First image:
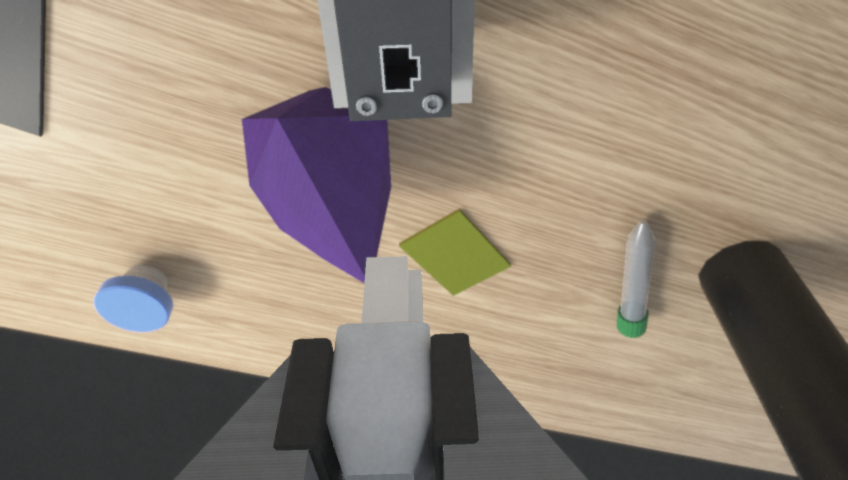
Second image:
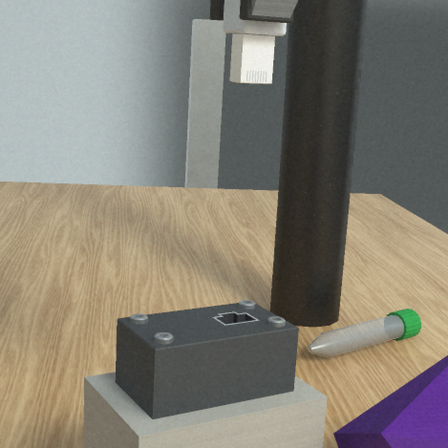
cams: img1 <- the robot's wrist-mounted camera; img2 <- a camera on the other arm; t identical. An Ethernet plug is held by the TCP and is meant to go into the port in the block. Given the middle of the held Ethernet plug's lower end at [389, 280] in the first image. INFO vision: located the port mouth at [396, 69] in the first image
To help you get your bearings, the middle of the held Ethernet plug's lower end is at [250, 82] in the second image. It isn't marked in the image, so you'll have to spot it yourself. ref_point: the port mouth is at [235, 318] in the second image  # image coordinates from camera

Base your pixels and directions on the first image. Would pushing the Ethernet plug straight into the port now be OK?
Yes. It's lined up and straight, so slide it straight in.
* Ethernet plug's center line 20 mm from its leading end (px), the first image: [386, 383]
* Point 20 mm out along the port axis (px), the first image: [395, 105]
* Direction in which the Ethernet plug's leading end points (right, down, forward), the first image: [-0.02, -0.68, 0.73]
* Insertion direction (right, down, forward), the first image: [-0.02, -0.68, 0.73]
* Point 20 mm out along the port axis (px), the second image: [239, 262]
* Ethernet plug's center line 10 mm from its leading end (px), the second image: [252, 50]
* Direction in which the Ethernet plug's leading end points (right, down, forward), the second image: [-0.06, 0.97, 0.22]
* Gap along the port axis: 79 mm
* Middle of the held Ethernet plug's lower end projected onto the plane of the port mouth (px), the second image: [235, 318]
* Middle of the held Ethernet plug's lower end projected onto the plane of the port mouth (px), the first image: [396, 69]

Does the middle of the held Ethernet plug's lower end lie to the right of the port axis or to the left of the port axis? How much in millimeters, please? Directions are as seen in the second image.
0 mm

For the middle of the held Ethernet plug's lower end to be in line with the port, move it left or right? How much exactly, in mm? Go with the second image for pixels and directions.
0 mm
